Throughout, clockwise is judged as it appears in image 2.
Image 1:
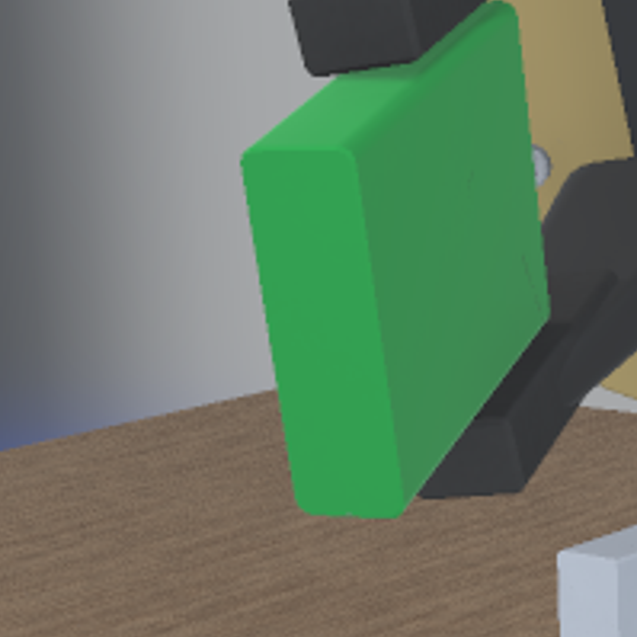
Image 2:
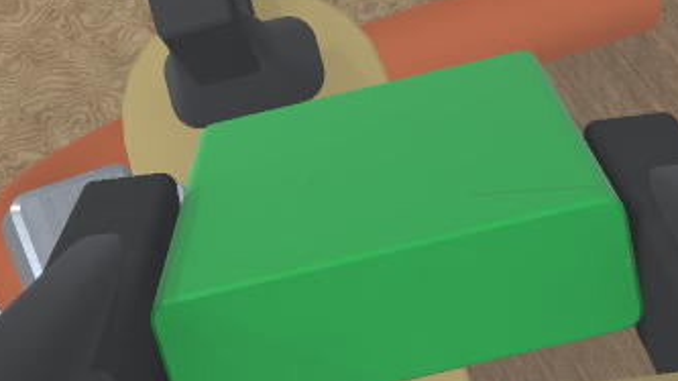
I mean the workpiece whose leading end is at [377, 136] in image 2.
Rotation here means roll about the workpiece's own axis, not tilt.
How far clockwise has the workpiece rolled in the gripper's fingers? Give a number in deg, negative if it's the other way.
-6.7
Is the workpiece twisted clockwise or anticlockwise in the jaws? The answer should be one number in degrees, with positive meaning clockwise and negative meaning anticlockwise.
-6.7
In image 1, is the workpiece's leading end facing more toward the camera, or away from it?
toward
